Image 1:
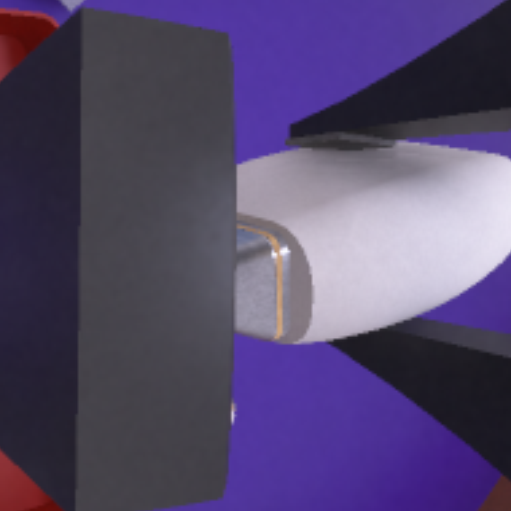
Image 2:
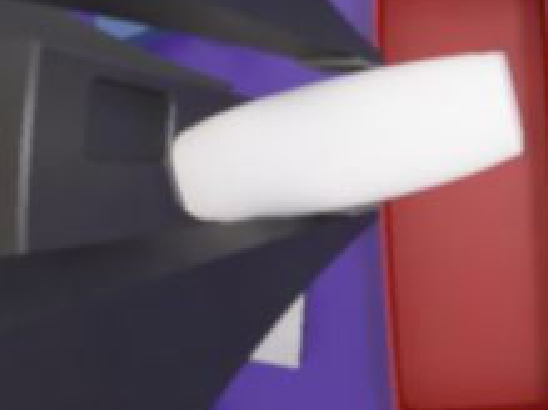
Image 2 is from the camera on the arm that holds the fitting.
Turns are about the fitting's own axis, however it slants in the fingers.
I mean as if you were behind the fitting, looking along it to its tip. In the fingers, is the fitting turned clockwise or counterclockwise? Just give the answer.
counterclockwise

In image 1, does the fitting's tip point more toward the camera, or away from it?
toward

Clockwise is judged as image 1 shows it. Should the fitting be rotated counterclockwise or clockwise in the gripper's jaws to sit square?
counterclockwise

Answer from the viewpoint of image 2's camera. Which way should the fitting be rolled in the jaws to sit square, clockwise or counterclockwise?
clockwise

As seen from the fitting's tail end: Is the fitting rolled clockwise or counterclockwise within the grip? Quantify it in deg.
9° counterclockwise
